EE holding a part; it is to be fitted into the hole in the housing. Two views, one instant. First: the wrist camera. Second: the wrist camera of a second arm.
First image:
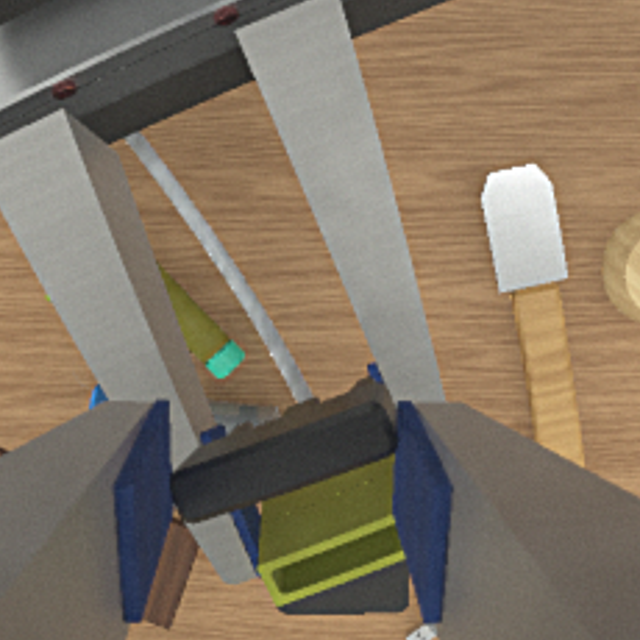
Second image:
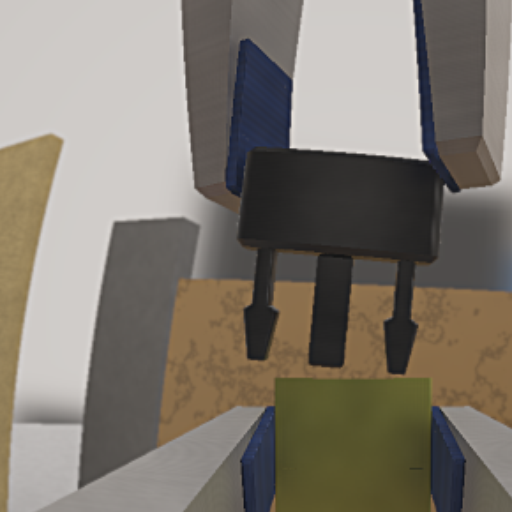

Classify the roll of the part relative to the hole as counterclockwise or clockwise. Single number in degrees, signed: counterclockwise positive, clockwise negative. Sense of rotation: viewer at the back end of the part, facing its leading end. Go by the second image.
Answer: -1
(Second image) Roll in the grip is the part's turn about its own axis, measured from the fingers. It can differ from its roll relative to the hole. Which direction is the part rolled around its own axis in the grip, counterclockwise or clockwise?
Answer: Counterclockwise
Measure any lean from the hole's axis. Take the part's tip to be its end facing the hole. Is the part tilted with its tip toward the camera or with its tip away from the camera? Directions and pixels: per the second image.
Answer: It's tilted 8° with its tip away from the camera.
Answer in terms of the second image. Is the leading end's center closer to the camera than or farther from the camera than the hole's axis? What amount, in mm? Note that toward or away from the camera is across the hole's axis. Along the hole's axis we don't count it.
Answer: 27.6 mm closer
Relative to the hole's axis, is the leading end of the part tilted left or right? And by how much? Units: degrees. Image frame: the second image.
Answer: 5° left
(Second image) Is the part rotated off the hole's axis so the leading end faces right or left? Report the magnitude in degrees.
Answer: 5° left
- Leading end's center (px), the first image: [308, 413]
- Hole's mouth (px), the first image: [347, 557]
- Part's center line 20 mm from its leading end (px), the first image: [291, 444]
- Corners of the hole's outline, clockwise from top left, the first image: [268, 571], [415, 514], [426, 540], [281, 596]
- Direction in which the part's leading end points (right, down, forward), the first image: [0.15, -0.02, 0.99]
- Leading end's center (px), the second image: [326, 365]
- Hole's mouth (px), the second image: [353, 378]
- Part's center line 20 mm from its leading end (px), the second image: [338, 234]
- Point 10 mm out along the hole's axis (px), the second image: [353, 329]
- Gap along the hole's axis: 1.6 mm
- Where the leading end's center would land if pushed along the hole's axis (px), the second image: [326, 376]
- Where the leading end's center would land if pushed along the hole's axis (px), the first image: [308, 410]
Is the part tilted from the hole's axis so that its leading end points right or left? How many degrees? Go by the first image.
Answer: 7° right
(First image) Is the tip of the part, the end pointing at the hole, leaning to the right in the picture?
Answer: Yes
